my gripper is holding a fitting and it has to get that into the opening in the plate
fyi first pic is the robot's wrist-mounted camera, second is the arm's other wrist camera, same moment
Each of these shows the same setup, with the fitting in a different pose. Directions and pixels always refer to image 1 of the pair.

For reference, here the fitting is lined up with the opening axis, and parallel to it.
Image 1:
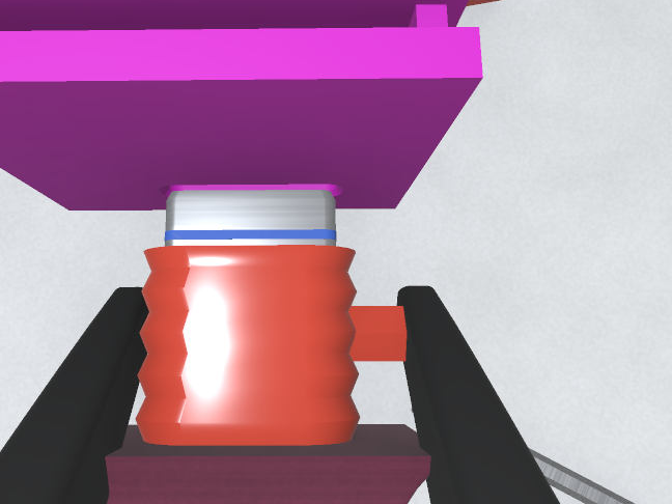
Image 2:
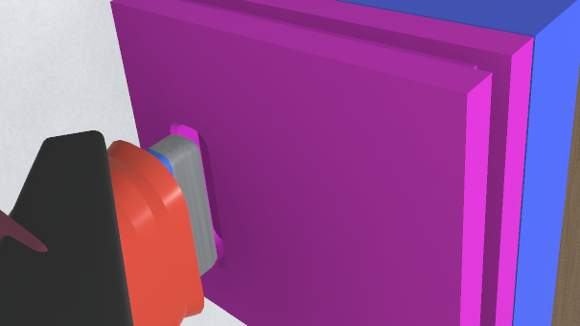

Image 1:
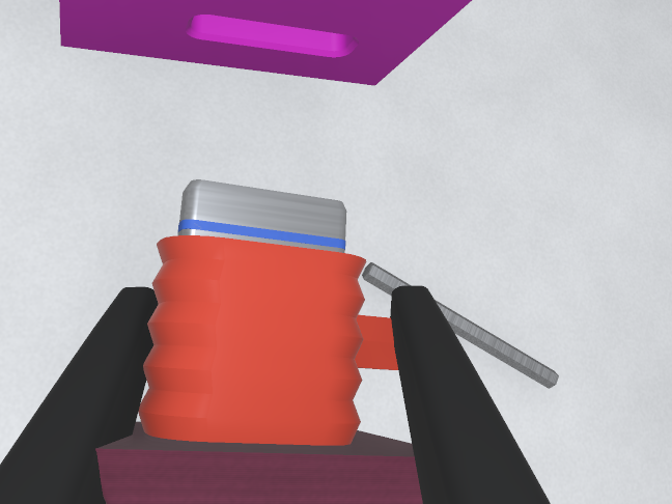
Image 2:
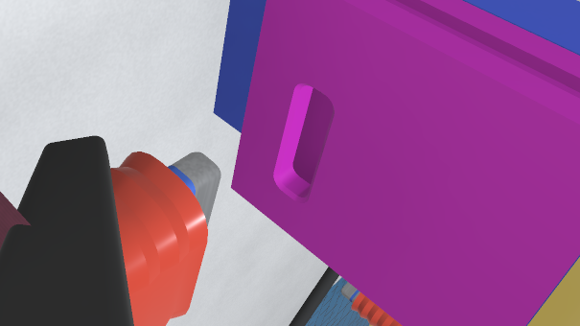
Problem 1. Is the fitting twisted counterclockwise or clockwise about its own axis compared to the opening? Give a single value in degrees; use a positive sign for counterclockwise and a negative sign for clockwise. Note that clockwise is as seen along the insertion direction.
-2

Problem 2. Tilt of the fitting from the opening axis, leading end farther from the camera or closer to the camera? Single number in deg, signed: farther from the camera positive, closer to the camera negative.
1

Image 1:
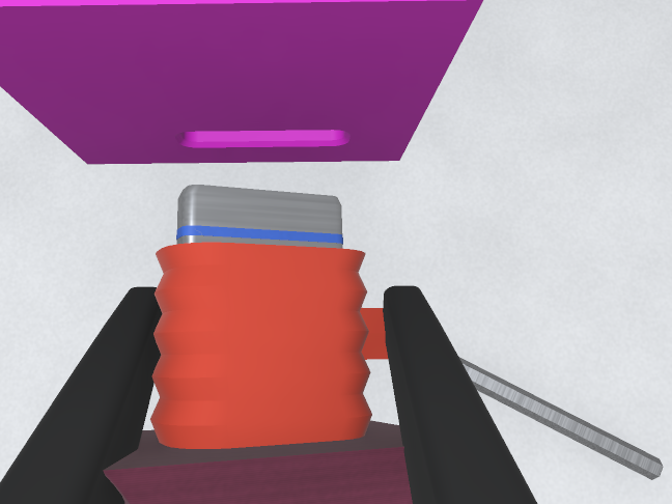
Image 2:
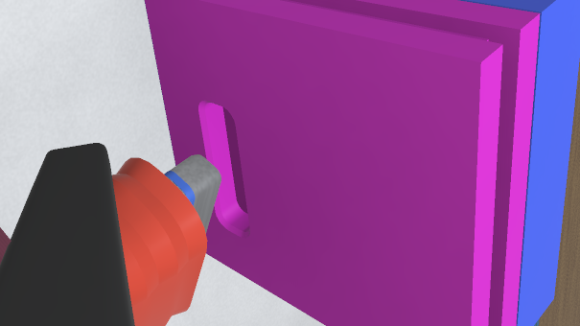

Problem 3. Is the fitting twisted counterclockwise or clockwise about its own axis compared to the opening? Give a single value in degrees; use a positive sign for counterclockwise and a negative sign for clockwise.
-24

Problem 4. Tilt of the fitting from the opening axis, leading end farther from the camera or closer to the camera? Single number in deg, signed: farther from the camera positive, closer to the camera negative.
0
